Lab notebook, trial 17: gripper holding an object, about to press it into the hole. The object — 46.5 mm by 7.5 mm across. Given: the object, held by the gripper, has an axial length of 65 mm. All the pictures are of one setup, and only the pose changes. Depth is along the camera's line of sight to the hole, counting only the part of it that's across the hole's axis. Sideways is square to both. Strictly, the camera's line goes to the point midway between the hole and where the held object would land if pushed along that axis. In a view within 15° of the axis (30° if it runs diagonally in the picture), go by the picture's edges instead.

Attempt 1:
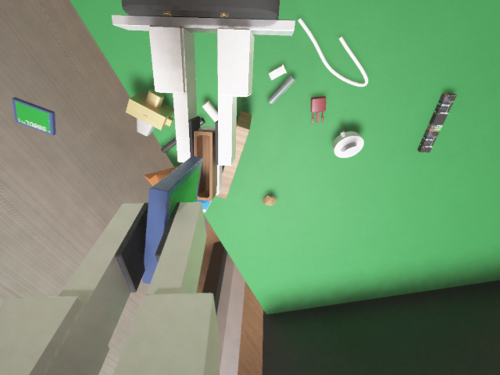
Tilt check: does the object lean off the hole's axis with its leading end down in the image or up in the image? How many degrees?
0°
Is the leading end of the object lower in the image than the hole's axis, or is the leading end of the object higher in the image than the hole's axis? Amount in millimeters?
Lower, 9 mm
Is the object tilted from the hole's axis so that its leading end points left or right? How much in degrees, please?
Left, 3°
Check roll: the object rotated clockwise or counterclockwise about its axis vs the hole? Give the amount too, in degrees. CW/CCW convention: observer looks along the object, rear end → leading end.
Clockwise, 8°
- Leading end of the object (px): (192, 190)
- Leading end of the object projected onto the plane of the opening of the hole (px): (203, 179)

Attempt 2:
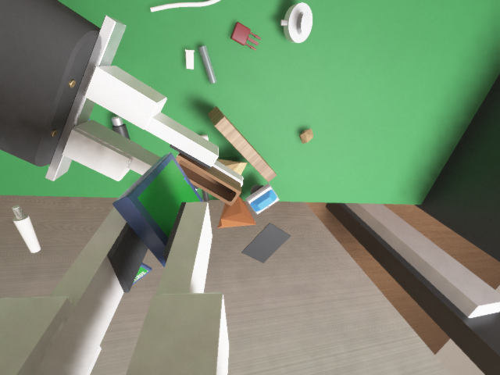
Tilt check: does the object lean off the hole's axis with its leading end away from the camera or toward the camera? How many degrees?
Away, 1°
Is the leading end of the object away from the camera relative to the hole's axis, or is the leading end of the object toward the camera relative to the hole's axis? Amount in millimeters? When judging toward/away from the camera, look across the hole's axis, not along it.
0 mm
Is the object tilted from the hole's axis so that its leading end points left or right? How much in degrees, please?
0°
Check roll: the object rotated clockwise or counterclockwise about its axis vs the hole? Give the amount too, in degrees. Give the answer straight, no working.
Clockwise, 29°
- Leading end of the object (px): (186, 184)
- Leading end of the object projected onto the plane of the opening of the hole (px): (191, 174)

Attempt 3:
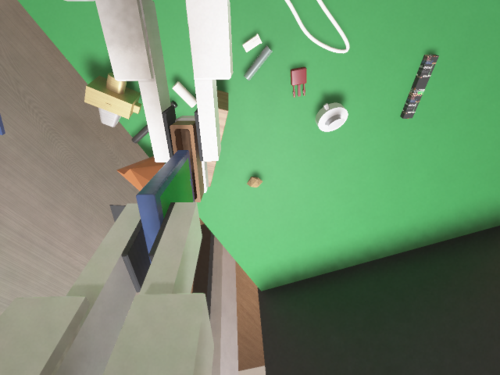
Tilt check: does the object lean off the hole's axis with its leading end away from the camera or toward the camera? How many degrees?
0°
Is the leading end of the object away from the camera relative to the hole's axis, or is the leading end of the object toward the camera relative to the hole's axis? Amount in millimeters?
Away, 9 mm
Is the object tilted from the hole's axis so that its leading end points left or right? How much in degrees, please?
0°
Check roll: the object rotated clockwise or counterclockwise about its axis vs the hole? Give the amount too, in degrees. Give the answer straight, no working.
0°
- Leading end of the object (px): (187, 184)
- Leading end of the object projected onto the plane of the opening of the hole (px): (188, 182)

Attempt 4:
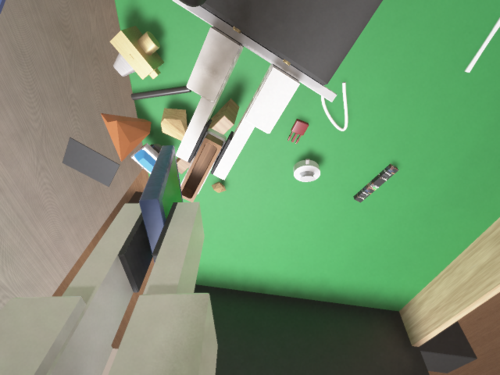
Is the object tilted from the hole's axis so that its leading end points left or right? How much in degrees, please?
Left, 10°
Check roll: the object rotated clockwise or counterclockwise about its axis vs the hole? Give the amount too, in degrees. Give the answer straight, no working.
Counterclockwise, 30°
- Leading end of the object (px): (173, 179)
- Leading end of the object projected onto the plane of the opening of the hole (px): (183, 164)

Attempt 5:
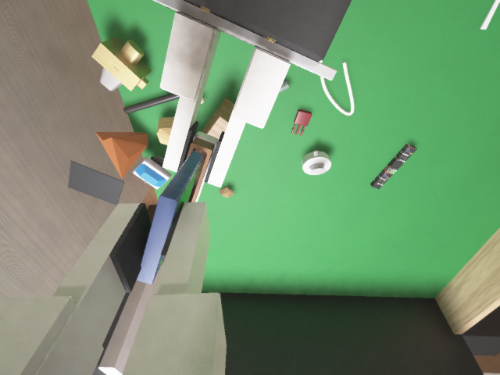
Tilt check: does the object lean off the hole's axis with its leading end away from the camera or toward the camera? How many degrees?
0°
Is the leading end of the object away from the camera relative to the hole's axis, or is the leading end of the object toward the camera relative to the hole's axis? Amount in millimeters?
0 mm
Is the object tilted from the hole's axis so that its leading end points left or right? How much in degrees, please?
0°
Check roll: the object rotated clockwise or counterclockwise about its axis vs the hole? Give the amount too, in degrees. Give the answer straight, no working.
0°
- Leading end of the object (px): (187, 184)
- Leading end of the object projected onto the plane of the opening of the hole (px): (189, 181)

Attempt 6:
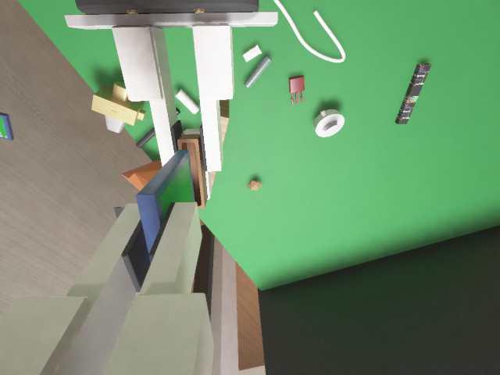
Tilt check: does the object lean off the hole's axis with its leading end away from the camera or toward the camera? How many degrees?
0°
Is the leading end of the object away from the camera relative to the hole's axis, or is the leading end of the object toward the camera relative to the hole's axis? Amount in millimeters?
0 mm
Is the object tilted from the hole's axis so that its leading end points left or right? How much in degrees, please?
0°
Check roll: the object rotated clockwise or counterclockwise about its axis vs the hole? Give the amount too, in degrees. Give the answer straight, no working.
0°
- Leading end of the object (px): (187, 184)
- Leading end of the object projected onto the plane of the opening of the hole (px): (191, 176)

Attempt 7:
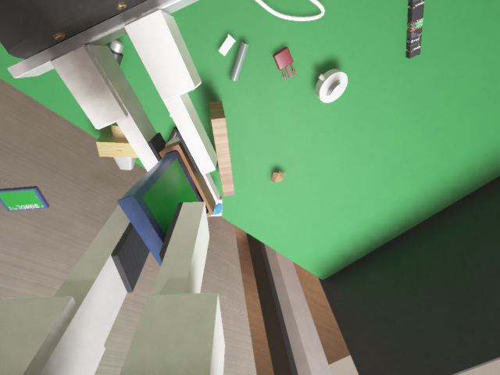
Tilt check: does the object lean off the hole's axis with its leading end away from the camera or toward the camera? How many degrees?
0°
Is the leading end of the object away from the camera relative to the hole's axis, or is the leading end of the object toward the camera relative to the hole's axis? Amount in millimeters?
0 mm
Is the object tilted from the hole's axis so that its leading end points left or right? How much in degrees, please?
0°
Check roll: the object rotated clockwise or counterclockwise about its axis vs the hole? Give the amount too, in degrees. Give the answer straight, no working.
0°
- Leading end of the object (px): (187, 184)
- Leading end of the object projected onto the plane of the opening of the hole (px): (187, 184)

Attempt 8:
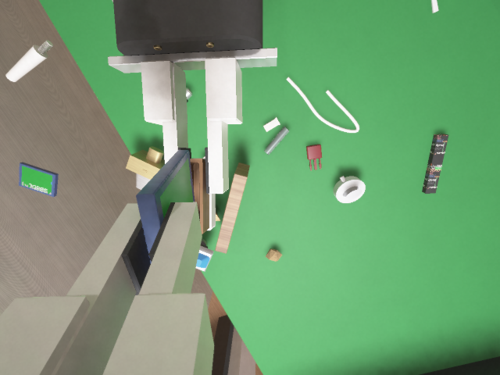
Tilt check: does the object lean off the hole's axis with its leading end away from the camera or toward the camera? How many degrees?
Away, 3°
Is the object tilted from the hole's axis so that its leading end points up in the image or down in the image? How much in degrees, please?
Up, 22°
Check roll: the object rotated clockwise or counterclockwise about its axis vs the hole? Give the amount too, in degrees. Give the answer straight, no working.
0°
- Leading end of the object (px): (187, 184)
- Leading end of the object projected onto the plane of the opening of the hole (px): (192, 183)
